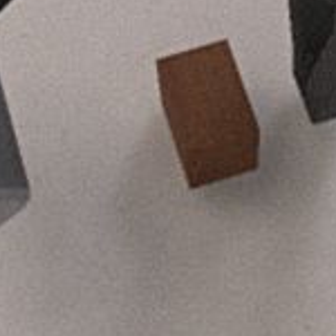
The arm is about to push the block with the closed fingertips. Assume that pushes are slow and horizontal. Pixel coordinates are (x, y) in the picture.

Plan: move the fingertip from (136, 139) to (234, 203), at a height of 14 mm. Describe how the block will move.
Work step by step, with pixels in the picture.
In the picture, it goes mostly right.
The center of mass is at (208, 115).
The push's line passes below the center of mass.
Pushing right, below the center of mass, turns it counterclockwise.
Answer: It slides, and turns counterclockwise by about 30° (seen from above).
